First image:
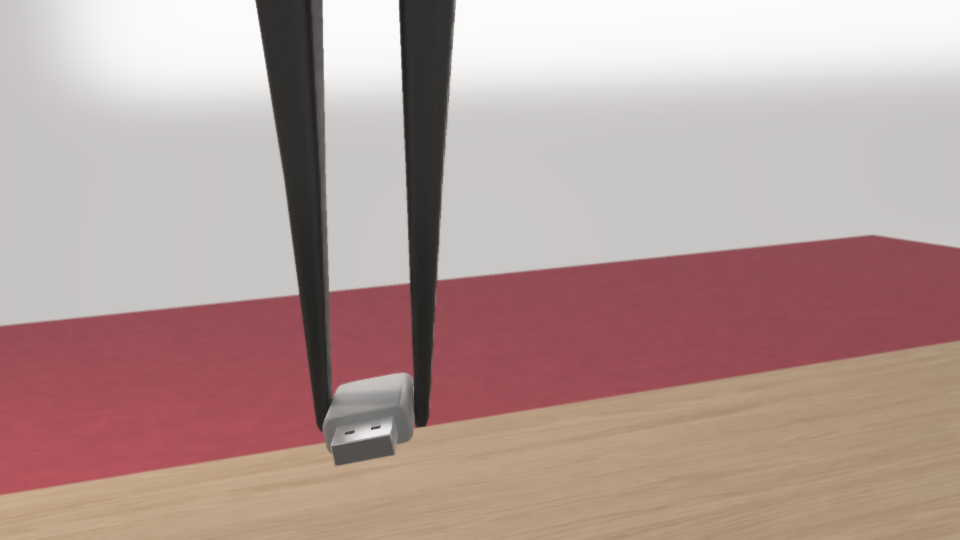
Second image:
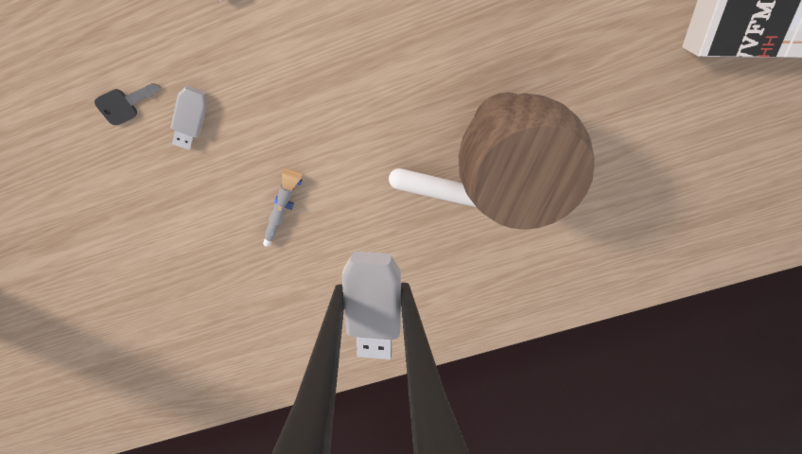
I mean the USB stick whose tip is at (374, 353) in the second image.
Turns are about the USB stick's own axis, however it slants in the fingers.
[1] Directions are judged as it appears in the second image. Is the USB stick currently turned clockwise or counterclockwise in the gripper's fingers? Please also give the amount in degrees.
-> clockwise, 9°
